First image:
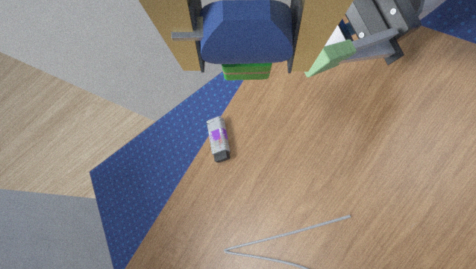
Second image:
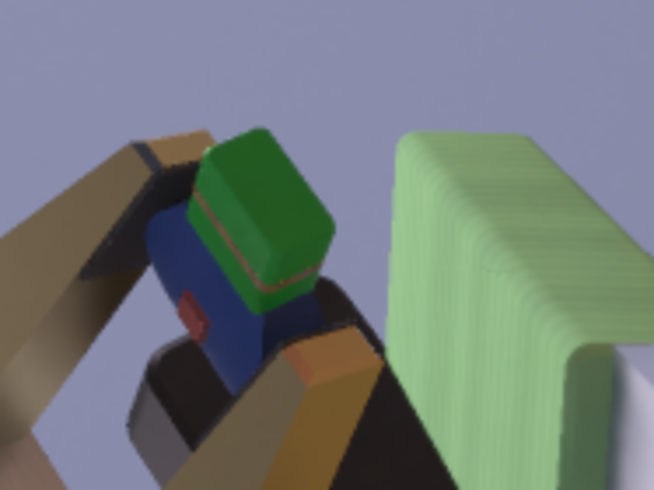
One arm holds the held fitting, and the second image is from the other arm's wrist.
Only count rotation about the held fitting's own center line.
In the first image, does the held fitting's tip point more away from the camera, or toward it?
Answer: Away
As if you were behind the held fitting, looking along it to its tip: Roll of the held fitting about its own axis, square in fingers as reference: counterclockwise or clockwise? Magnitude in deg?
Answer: Counterclockwise, 2°
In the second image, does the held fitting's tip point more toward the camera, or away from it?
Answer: Toward
